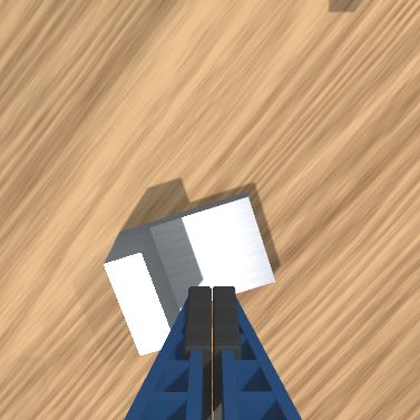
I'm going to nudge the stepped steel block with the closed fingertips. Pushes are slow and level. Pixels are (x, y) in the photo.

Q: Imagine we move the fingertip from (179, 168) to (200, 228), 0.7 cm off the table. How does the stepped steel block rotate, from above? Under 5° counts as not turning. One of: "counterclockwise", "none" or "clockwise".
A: clockwise
